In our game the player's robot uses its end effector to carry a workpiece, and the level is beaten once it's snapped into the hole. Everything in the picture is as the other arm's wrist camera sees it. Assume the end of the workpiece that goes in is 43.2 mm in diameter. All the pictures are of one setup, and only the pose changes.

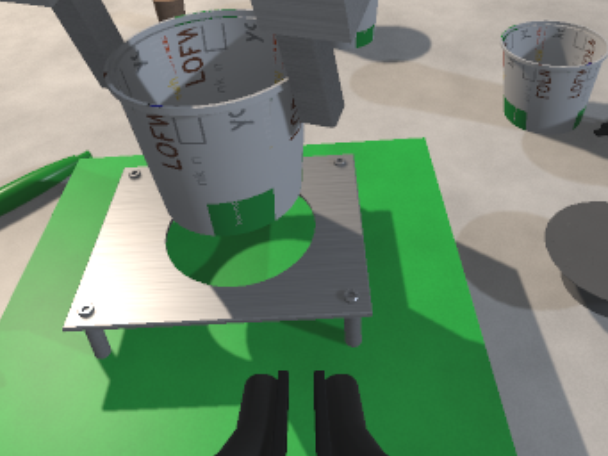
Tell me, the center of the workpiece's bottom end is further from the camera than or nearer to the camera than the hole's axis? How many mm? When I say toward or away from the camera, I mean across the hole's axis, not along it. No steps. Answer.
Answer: 0.0 mm

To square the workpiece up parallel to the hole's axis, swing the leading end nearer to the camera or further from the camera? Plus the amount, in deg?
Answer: 0°
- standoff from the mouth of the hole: 17.7 mm

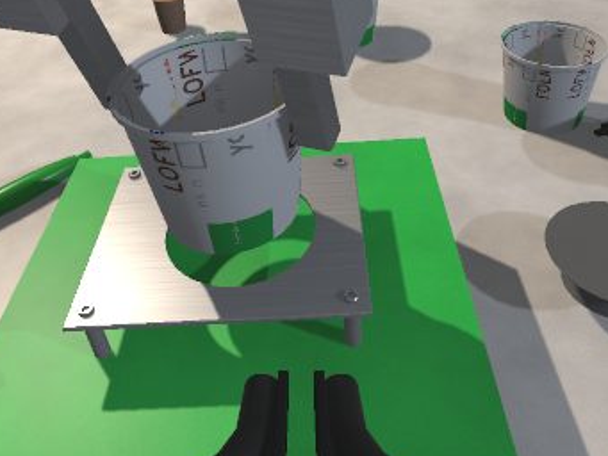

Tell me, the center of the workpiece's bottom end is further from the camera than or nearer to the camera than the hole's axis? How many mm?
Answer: 1.0 mm further

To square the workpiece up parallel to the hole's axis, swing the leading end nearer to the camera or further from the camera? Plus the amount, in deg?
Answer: 0°
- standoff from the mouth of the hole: 9.6 mm

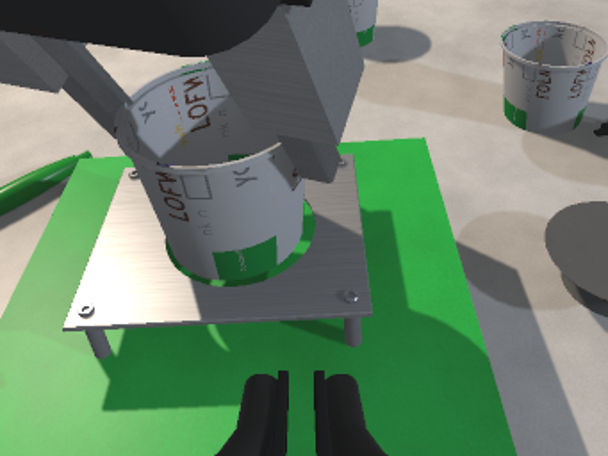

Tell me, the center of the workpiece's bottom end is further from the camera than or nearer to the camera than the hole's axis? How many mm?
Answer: 1.7 mm nearer

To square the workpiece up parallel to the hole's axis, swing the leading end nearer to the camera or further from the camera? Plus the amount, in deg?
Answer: 0°
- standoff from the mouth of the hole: 1.3 mm

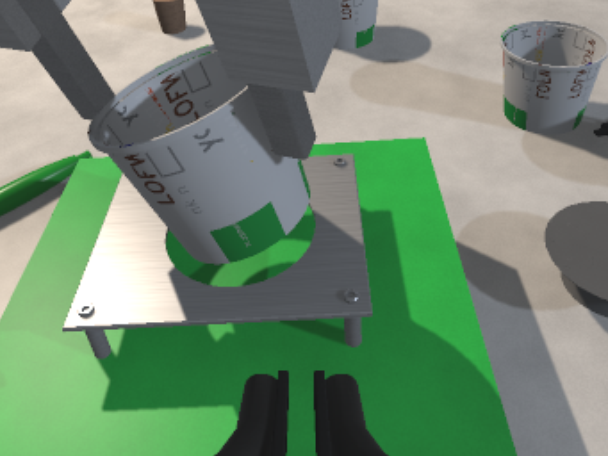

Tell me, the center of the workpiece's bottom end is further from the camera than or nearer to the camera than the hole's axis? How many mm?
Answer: 3.5 mm nearer

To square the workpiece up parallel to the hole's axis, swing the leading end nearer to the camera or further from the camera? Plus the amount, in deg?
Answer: 8° further
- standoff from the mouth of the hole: 8.6 mm

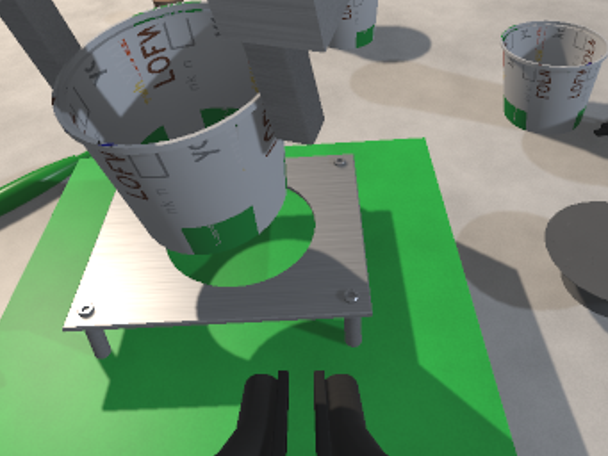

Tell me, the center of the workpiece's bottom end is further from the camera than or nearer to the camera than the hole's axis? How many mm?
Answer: 10.0 mm nearer

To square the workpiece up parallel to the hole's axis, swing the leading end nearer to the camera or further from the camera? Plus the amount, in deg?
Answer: 7° nearer
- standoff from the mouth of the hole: 25.1 mm

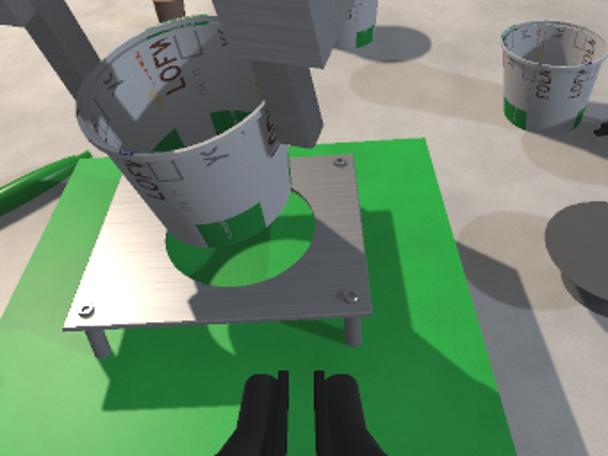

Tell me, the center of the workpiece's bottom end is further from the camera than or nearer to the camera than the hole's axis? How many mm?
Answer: 1.8 mm further

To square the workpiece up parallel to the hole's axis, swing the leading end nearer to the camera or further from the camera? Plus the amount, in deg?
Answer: 9° nearer
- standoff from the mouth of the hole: 15.6 mm
